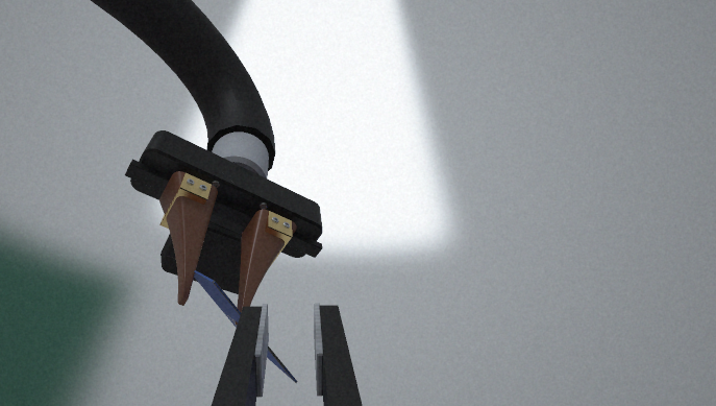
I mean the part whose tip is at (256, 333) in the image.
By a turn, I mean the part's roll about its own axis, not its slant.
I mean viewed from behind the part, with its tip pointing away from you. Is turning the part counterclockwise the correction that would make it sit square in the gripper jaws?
no
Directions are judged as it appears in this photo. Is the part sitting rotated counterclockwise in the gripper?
no
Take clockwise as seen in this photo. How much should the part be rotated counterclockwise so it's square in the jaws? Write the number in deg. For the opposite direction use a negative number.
28
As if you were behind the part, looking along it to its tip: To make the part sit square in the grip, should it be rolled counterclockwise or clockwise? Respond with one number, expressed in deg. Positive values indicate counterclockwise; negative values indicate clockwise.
-28
